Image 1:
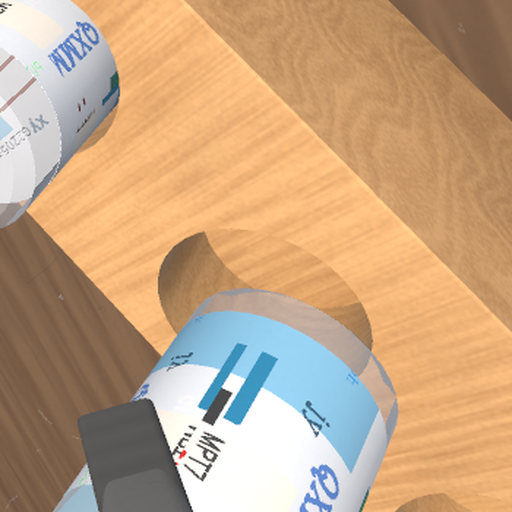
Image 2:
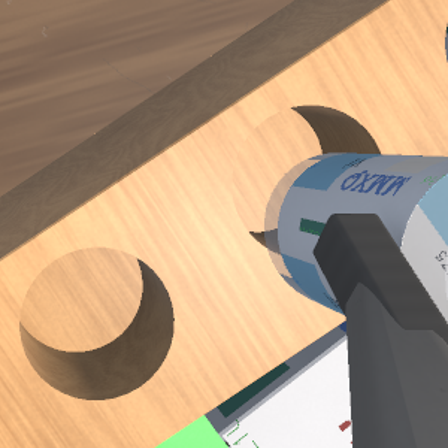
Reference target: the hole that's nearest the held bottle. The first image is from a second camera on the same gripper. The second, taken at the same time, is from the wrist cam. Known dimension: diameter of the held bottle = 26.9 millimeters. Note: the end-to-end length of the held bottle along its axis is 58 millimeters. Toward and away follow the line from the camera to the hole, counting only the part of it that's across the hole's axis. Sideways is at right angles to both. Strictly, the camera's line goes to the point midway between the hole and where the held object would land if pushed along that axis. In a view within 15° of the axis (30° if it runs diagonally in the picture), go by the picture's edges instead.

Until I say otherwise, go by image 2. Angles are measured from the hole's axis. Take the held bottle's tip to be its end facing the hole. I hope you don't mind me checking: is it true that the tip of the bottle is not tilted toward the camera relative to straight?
Yes
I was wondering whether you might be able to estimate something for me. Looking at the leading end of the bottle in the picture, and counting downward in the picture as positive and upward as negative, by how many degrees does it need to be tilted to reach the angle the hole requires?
-6°
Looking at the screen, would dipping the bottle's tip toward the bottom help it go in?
No
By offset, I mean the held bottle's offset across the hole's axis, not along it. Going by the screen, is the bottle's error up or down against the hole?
The error is down on the screen.
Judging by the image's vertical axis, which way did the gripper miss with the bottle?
Down
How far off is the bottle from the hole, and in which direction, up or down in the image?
6.3 mm down
